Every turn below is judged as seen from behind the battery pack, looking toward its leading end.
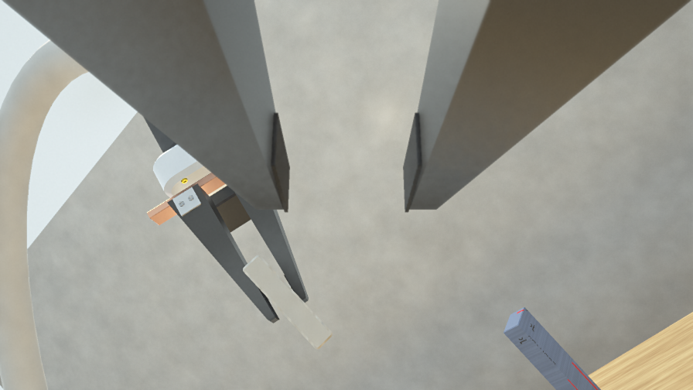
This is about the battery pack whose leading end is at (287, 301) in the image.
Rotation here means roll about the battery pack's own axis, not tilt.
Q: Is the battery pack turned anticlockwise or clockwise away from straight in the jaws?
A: clockwise
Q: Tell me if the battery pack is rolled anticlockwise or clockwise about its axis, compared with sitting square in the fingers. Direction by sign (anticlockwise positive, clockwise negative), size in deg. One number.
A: -11
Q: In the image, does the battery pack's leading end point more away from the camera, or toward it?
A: toward
